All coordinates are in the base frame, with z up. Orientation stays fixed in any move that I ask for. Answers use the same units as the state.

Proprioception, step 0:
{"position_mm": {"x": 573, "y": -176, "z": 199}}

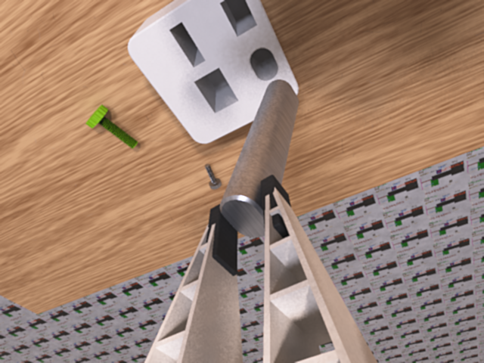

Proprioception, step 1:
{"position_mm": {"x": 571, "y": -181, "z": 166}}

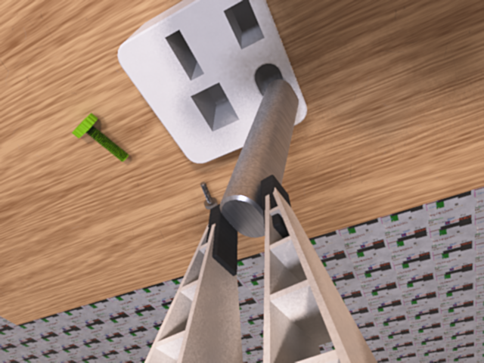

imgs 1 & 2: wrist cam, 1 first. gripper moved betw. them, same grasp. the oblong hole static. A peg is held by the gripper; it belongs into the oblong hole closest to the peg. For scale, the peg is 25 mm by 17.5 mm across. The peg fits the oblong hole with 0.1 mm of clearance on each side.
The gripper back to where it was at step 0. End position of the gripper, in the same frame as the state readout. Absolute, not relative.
{"x": 573, "y": -176, "z": 199}
